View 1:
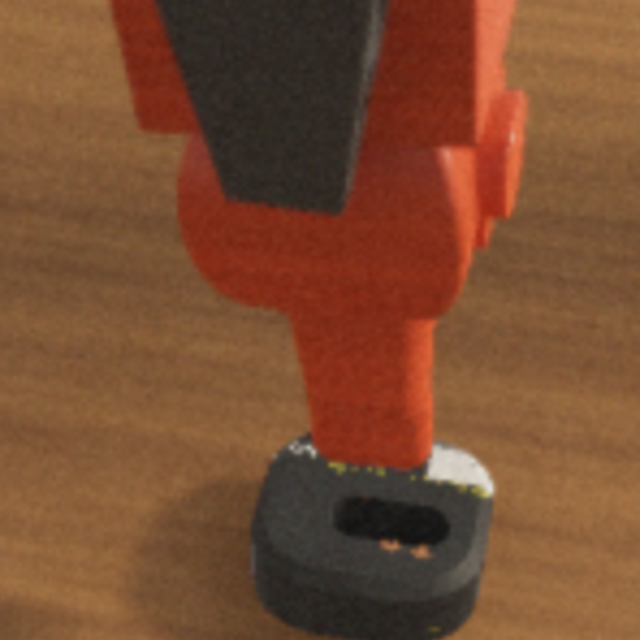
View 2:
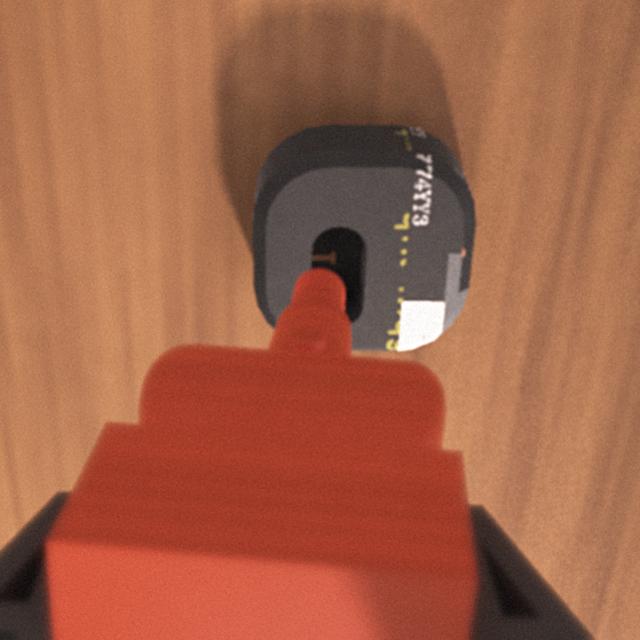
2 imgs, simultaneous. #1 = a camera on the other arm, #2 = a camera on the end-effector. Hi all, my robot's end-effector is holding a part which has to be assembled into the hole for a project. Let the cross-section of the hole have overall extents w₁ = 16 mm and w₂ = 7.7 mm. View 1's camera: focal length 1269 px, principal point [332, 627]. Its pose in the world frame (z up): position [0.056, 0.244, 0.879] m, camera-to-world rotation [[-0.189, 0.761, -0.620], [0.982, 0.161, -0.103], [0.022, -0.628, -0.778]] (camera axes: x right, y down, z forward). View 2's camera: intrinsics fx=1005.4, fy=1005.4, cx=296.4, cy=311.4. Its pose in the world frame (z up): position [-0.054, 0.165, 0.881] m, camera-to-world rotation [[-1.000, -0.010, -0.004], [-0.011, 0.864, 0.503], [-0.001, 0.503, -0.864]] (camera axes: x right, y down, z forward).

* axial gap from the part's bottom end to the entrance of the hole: 16 mm

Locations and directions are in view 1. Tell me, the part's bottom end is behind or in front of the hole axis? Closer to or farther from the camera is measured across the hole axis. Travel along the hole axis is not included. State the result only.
in front
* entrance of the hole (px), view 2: [338, 278]

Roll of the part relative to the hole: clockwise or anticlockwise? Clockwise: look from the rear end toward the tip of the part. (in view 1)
clockwise
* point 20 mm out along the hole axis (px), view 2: [343, 355]
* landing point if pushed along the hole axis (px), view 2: [316, 262]

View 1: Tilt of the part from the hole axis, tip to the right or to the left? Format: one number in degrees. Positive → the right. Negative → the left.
6

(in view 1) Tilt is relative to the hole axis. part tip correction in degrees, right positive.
-6
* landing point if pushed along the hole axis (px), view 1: [367, 535]
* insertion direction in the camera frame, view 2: [0.00, -0.50, 0.86]
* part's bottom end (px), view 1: [373, 446]
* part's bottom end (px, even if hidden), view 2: [317, 320]

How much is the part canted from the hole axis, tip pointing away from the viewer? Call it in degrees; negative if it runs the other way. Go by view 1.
4
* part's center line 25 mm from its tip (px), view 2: [301, 423]
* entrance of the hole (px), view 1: [390, 521]

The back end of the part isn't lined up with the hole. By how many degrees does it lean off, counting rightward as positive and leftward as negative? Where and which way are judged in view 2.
-4°

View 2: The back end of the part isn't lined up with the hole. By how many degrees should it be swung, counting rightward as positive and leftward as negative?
+4°
